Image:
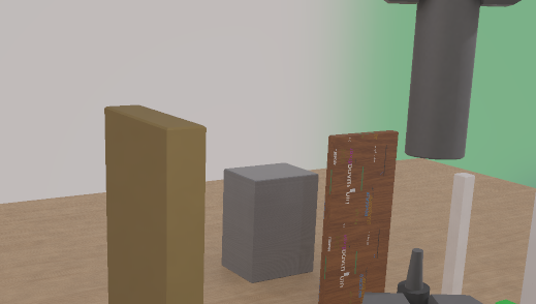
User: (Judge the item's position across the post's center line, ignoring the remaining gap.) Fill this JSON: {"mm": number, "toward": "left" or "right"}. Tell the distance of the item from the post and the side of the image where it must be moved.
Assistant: {"mm": 1.2, "toward": "left"}
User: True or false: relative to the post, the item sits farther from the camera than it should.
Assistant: False
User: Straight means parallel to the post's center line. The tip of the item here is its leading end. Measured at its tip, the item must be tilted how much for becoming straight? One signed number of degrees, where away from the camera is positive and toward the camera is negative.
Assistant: +8°
